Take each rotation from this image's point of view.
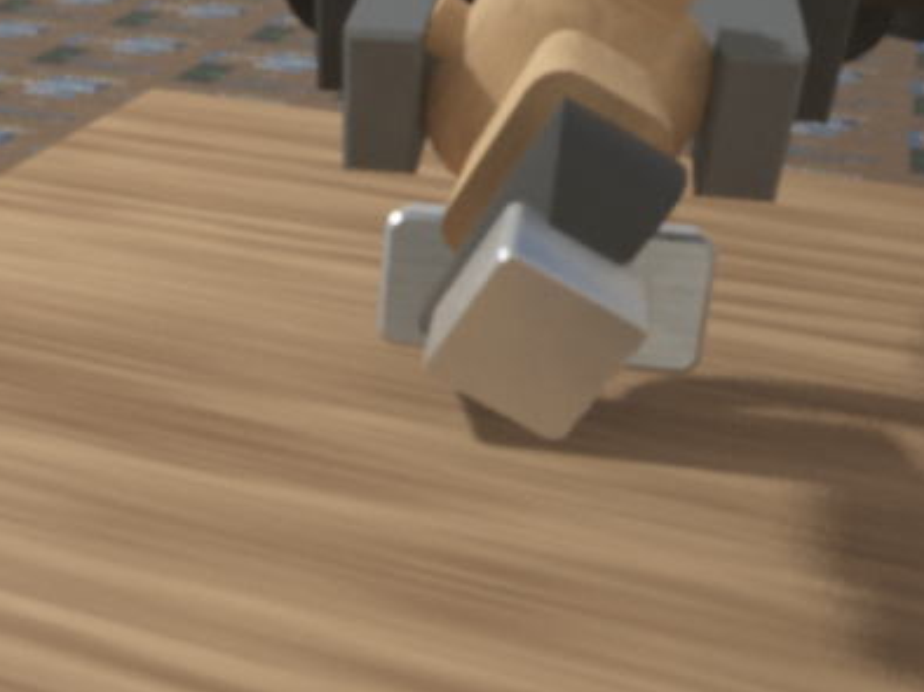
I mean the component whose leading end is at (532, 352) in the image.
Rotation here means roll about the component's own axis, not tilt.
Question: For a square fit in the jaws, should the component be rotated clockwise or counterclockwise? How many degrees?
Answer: Counterclockwise, 27°
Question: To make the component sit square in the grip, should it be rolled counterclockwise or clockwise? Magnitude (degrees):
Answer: Counterclockwise, 27°
